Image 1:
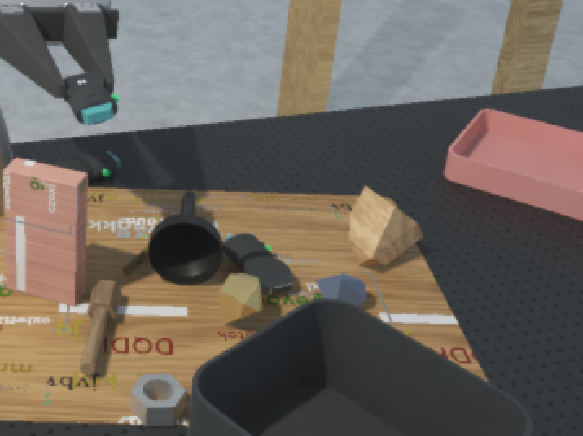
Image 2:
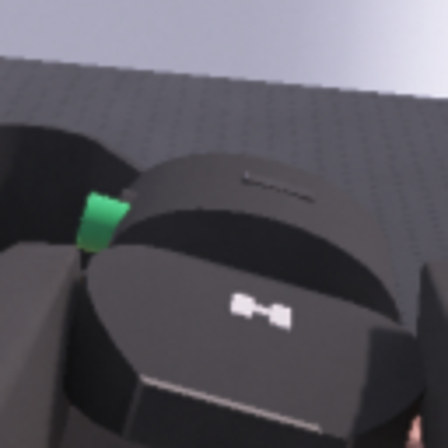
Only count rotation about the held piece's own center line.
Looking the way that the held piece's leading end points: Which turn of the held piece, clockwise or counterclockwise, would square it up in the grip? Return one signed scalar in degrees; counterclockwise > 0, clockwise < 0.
14
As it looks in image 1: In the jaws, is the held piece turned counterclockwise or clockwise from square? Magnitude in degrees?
Counterclockwise, 14°
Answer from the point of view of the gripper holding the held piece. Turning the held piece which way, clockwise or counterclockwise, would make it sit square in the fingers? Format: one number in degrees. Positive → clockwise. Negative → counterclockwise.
-14
